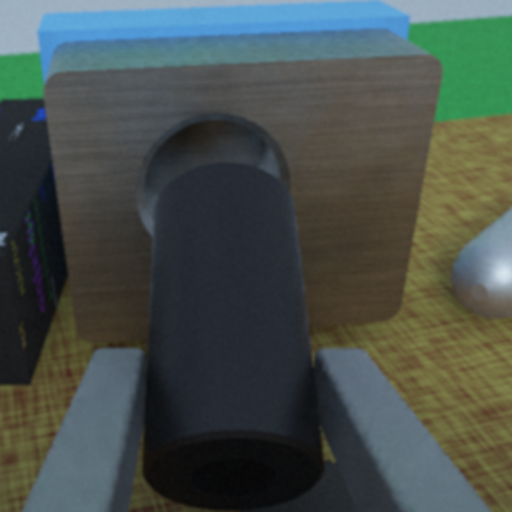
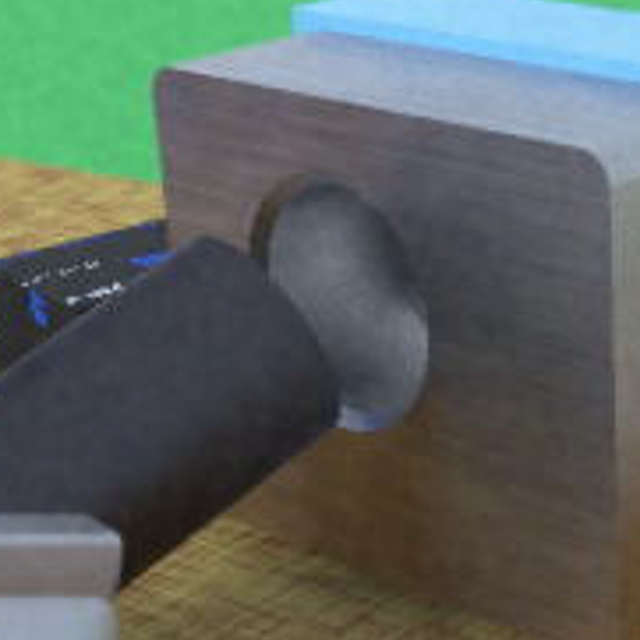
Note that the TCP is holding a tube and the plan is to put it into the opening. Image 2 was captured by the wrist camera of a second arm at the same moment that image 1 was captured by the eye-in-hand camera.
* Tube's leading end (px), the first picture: (224, 218)
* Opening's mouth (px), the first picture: (213, 192)
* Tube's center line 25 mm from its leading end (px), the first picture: (227, 307)
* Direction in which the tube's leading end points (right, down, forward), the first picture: [0.00, -0.82, 0.57]
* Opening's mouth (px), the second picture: (335, 304)
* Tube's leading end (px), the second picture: (262, 335)
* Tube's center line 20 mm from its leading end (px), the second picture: (146, 420)
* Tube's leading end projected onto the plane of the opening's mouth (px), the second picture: (337, 308)
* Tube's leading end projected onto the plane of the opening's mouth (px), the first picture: (215, 194)
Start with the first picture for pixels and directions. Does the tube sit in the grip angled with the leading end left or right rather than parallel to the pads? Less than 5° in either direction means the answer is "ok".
ok
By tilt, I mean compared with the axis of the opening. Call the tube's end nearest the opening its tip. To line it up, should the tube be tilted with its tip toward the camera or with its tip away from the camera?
Tilt it 17.5° with its tip away from the camera.
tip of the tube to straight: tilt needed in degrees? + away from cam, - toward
+17.5°
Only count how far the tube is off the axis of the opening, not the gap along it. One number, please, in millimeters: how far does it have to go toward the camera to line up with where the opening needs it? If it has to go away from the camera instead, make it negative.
+0.7 mm
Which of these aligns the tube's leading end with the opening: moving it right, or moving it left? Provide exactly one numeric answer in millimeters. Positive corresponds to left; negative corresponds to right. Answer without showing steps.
0.3
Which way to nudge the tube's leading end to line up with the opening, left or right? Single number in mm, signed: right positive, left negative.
-0.3
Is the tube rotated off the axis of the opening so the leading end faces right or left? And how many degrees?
11.9° right
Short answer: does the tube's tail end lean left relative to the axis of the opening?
Yes
